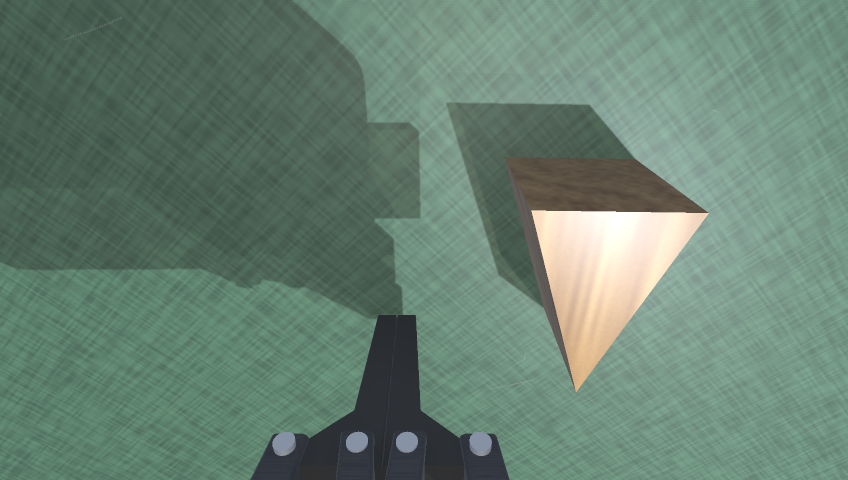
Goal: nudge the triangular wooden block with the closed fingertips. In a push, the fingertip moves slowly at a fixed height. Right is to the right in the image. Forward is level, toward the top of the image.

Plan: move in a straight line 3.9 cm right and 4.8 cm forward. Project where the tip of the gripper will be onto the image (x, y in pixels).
[545, 186]

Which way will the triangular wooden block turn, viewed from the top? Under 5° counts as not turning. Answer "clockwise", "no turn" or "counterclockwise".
clockwise
